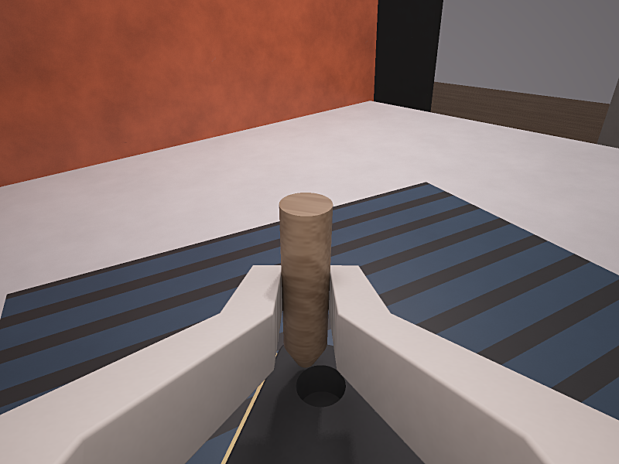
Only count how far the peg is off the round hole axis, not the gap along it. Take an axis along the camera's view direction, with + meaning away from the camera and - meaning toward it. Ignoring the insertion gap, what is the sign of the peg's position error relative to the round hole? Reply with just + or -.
+

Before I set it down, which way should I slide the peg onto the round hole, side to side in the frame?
Right

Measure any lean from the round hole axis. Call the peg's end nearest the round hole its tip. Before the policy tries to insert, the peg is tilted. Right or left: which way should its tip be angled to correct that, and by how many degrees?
Right, 2 degrees
